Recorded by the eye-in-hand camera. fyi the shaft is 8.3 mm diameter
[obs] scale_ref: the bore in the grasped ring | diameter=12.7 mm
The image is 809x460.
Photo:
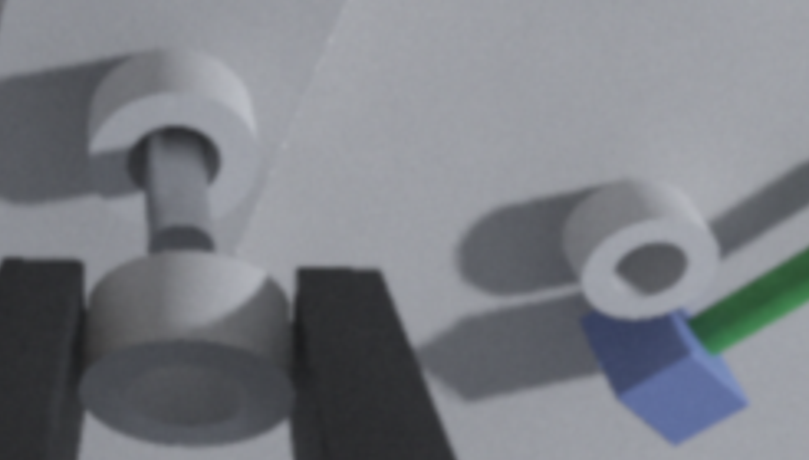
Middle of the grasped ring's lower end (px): [188, 309]
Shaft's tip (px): [180, 250]
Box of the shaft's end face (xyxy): [146, 224, 215, 275]
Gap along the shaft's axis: 1.13 cm
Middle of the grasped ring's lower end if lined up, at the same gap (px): [186, 318]
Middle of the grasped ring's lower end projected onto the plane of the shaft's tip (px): [182, 241]
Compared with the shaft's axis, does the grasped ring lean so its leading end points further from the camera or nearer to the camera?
Nearer
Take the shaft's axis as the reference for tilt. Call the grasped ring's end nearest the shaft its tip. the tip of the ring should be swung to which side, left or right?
left
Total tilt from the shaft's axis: 13°
